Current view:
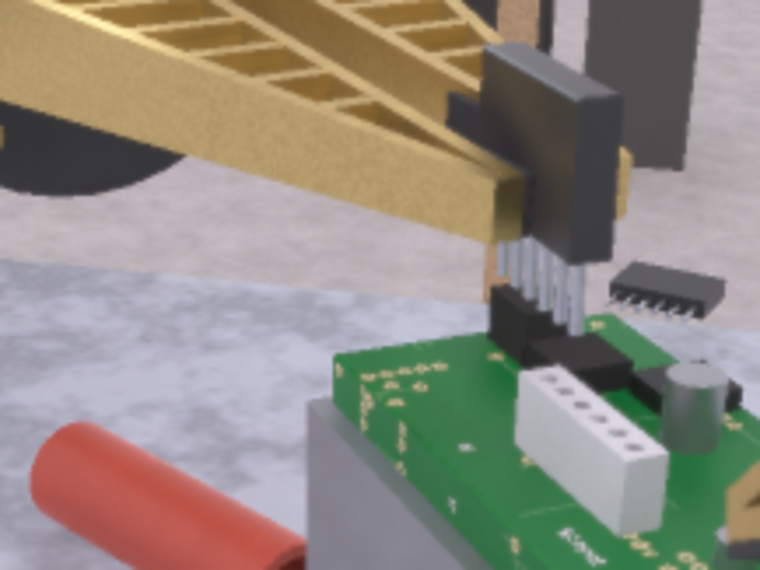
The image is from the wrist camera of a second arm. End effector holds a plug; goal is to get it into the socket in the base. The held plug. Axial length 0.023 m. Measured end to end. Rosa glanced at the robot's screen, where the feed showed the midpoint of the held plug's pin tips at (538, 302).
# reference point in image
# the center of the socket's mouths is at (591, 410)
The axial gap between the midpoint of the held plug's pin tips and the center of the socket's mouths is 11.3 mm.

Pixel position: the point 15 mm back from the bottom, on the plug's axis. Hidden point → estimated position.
(545, 152)

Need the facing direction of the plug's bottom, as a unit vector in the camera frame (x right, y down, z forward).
[-0.03, 0.86, 0.51]

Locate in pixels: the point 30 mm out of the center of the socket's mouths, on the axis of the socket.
(617, 119)

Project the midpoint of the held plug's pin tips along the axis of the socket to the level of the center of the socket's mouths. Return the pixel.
(530, 405)

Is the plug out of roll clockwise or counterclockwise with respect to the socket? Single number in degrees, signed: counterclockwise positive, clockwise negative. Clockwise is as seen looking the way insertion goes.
-4

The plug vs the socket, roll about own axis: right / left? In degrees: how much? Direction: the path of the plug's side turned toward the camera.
4 deg left

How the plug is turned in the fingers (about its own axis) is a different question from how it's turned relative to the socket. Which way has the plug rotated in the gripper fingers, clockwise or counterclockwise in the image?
Clockwise

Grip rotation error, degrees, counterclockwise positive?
-13°
